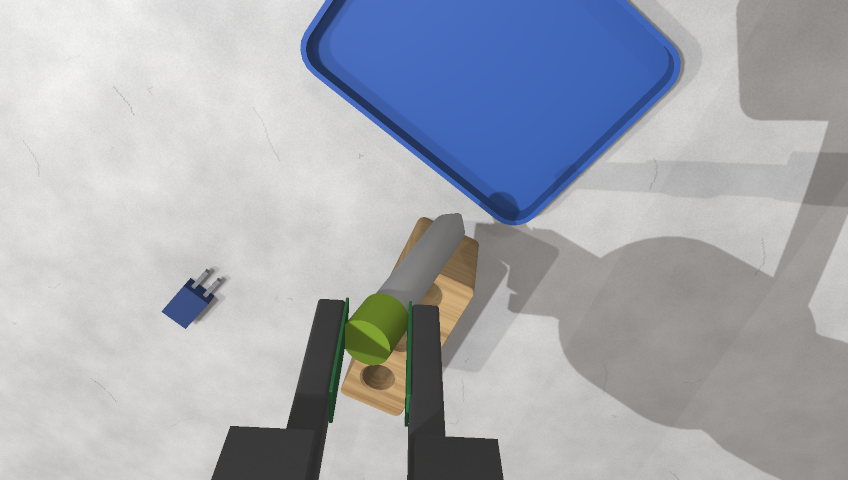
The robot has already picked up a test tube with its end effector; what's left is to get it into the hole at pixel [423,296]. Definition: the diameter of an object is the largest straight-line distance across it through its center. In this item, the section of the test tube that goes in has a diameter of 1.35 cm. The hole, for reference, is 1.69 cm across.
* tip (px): (458, 216)
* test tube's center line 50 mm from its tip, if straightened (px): (446, 283)

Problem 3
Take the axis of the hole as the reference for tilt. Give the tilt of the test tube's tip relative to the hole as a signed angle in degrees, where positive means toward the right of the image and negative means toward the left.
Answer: +14°

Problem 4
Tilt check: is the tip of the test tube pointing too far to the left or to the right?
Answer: right
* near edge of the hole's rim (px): (426, 281)
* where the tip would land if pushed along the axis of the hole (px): (459, 211)
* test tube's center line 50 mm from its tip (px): (413, 278)
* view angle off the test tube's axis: 32 deg

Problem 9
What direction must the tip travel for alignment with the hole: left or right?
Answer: left

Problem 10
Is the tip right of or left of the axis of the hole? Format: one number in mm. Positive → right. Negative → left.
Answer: 7.8
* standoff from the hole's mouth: 4.9 mm

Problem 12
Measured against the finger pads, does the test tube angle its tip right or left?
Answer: right
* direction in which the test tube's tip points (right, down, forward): [0.36, -0.46, 0.81]

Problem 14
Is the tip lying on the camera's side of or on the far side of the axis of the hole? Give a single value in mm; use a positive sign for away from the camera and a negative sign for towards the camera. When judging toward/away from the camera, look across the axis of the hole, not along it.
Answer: -46.6

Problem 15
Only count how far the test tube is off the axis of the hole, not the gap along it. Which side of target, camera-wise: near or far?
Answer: Near.
